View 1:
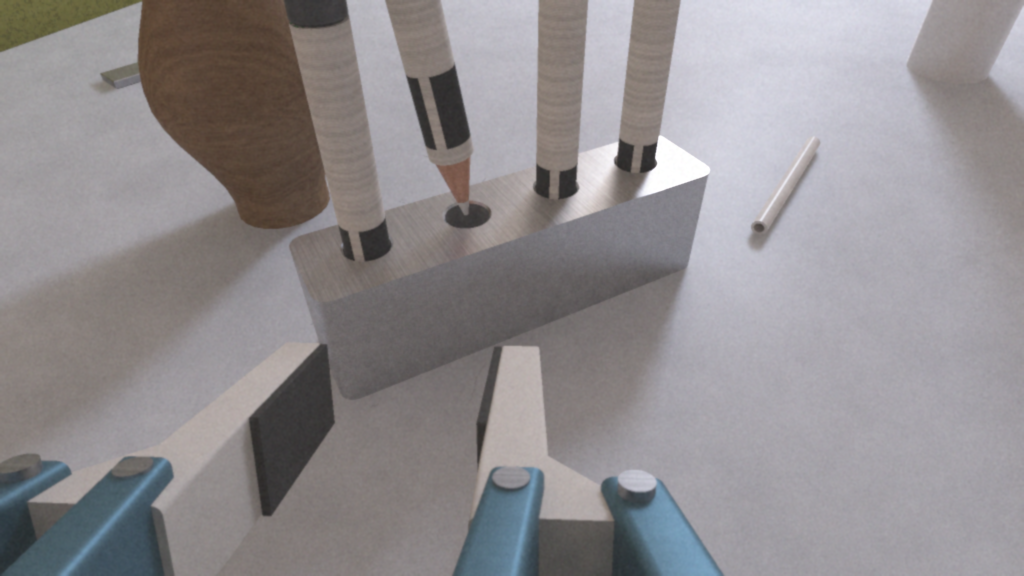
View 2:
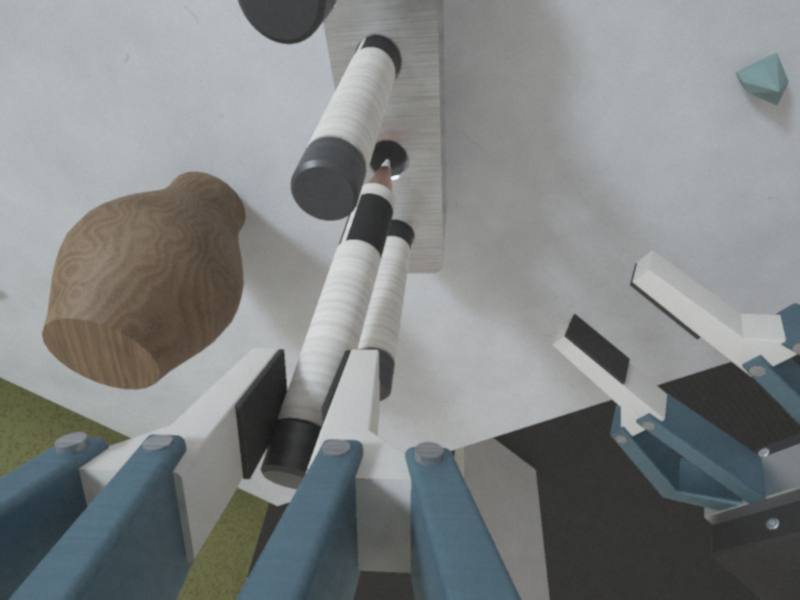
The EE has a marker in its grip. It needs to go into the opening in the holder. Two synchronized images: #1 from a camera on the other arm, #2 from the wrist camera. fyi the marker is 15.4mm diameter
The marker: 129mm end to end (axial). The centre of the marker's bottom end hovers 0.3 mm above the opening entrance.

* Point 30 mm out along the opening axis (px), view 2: (377, 200)
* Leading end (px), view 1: (466, 213)
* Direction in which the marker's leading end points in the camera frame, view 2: [0.18, -0.79, 0.59]
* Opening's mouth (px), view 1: (467, 214)
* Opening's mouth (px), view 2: (387, 160)
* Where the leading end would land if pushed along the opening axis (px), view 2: (387, 160)
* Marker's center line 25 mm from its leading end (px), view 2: (375, 201)
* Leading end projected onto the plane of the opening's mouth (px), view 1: (466, 214)
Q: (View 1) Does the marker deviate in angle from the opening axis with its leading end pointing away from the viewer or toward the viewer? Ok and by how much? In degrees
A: Toward, 1°
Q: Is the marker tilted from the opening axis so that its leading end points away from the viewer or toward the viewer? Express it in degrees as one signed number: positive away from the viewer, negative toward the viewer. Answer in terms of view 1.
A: -1
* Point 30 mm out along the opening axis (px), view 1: (461, 138)
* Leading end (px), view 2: (387, 161)
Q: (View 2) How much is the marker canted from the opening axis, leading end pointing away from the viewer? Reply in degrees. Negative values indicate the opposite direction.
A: -8
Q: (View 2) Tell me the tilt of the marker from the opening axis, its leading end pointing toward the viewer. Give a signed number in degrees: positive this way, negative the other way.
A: 8
